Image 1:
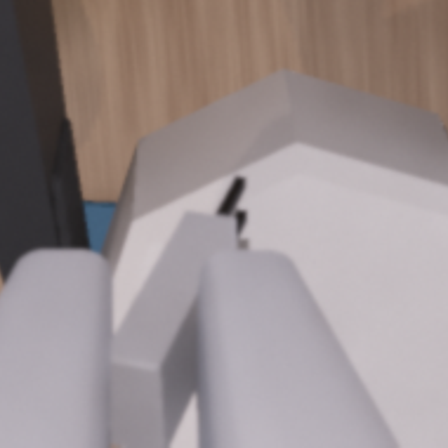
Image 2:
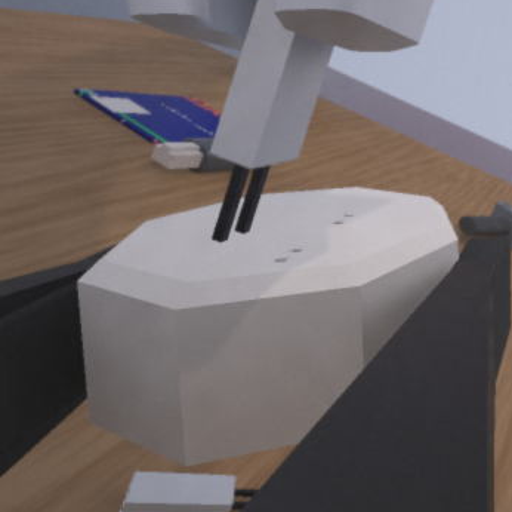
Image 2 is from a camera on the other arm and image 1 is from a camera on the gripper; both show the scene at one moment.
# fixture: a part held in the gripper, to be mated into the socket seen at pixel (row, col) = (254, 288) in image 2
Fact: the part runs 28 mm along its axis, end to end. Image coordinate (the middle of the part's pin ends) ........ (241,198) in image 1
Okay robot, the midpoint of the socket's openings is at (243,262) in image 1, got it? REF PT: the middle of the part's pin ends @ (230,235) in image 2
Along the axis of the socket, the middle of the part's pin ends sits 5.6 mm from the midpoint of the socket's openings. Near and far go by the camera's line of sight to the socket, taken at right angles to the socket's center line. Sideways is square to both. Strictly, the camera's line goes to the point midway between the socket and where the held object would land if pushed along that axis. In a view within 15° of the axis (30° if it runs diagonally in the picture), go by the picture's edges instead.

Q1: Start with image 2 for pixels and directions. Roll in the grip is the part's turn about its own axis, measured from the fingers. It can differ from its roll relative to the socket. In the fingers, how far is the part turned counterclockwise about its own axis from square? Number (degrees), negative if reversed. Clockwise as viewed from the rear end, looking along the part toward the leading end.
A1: 3.9
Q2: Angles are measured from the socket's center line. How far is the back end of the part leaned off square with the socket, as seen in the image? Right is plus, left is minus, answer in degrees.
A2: 18.0°
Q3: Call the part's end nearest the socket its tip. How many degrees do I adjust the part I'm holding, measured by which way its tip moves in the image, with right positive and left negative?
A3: 18.0°
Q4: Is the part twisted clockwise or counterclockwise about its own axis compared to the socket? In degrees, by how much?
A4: 3.1° clockwise
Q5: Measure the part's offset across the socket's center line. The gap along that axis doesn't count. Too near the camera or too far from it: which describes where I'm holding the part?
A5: Too near the camera.
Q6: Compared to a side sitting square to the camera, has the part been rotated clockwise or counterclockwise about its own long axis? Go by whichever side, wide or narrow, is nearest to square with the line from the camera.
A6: Clockwise
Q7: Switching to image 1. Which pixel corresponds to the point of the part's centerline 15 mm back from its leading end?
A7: (190,297)
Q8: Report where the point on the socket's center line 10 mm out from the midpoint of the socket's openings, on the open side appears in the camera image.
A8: (248,323)
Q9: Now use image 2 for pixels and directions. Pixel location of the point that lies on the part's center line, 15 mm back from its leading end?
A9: (274,99)
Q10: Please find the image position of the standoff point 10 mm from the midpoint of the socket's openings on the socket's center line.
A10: (284,173)
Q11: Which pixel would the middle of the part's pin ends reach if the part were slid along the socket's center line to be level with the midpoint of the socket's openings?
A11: (234,287)
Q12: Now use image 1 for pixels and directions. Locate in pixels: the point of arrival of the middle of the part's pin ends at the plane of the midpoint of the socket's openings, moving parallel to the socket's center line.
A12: (239,168)
